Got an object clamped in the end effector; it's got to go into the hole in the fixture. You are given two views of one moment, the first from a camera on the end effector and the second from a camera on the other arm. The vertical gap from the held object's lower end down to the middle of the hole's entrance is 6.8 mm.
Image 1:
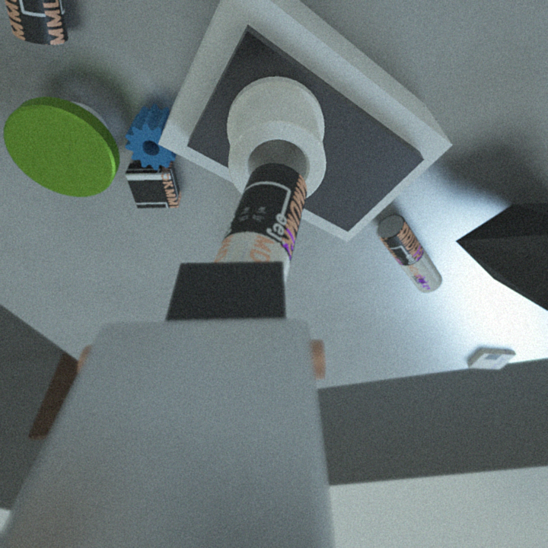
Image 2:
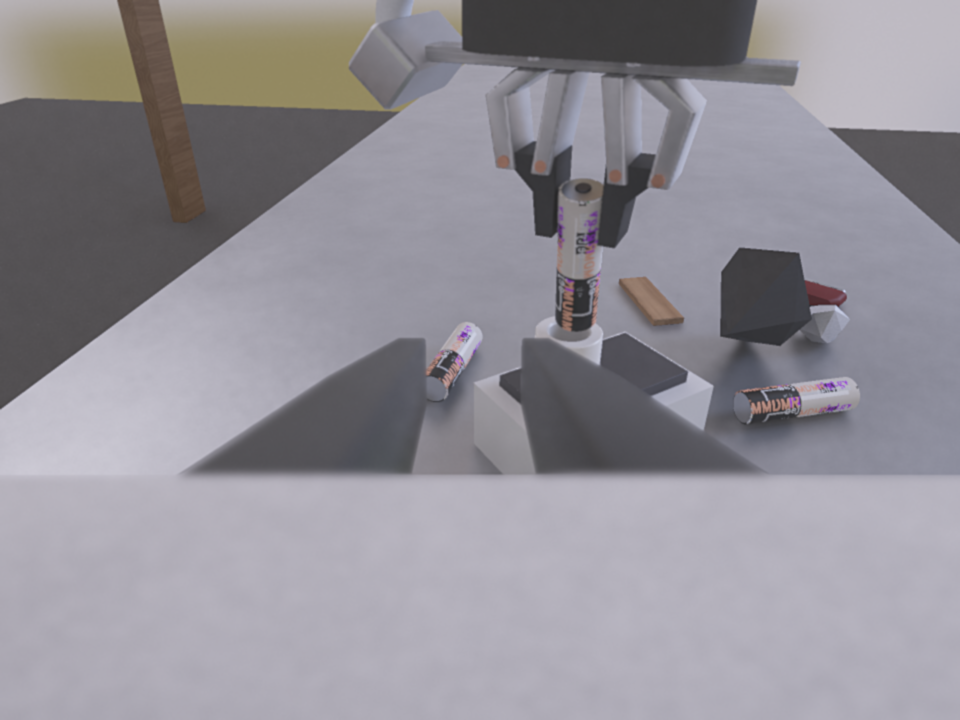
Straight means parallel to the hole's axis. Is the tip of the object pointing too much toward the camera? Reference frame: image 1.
Yes
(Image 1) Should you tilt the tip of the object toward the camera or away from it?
away
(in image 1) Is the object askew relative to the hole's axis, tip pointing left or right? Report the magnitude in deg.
right, 13.0°
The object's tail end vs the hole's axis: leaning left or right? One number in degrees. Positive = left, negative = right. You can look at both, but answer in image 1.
+13.0
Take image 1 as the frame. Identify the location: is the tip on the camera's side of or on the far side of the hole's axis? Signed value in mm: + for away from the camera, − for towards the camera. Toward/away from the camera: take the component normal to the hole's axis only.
+3
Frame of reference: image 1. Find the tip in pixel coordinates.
(277, 188)
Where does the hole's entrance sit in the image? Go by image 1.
(277, 168)
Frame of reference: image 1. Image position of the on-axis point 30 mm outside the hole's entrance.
(279, 233)
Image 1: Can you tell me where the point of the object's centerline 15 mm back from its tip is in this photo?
(266, 221)
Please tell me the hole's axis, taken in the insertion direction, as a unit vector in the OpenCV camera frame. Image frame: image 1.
[-0.03, -0.74, 0.68]
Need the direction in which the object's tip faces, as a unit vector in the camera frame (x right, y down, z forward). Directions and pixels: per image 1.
[0.20, -0.75, 0.63]
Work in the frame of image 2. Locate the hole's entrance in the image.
(569, 330)
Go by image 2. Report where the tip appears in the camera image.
(575, 318)
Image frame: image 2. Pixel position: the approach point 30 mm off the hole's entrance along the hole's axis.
(574, 269)
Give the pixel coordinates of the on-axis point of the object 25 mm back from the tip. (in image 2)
(578, 274)
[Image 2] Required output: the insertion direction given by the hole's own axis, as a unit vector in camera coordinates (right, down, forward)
[0.00, 0.85, 0.53]
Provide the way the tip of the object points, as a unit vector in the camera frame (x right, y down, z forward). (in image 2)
[0.06, 0.71, 0.70]
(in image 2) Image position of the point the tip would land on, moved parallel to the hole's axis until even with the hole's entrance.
(574, 331)
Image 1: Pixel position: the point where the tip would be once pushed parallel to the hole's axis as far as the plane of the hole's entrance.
(277, 175)
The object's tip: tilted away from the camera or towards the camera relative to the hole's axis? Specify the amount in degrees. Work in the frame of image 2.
away, 13.1°
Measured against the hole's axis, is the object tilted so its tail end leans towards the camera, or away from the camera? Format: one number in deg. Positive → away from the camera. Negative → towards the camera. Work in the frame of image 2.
-13.1
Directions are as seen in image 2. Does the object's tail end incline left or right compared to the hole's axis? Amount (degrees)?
left, 1.3°
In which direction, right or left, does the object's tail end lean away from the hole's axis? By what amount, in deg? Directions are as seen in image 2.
left, 1.3°
